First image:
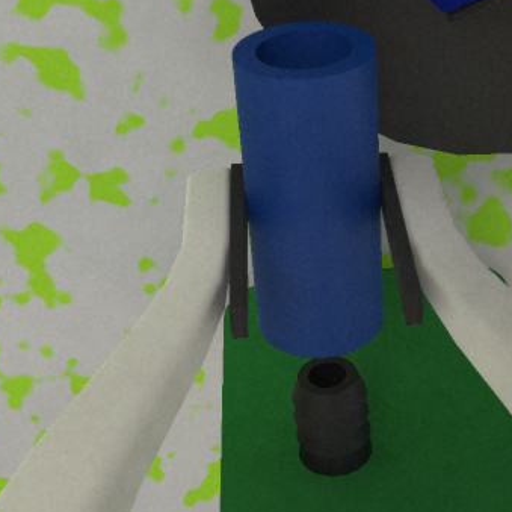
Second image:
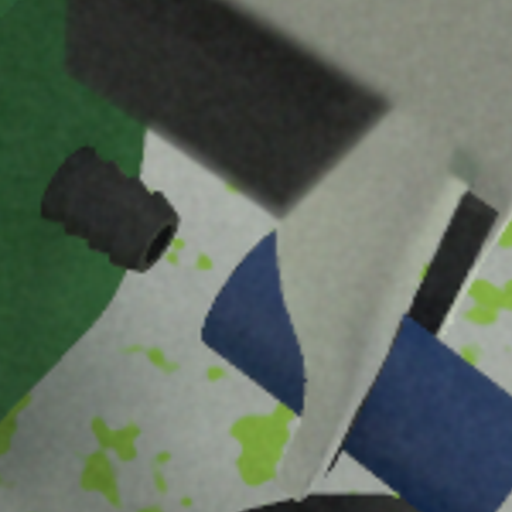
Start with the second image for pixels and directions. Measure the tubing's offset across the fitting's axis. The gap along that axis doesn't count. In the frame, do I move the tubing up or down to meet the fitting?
down

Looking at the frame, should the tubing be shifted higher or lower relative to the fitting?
Lower

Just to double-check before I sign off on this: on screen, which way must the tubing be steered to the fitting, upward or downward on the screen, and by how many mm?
Downward, 1.7 mm

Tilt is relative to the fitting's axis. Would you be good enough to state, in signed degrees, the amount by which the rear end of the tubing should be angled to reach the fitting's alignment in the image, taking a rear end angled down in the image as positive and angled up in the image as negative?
-2°

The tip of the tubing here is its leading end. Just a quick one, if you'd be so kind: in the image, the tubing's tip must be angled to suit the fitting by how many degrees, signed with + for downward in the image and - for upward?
+2°

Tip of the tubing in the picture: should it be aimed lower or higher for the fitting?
lower

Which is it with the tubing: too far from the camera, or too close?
Too close to the camera, 2.6 mm.

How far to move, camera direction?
2.6 mm away from the camera.
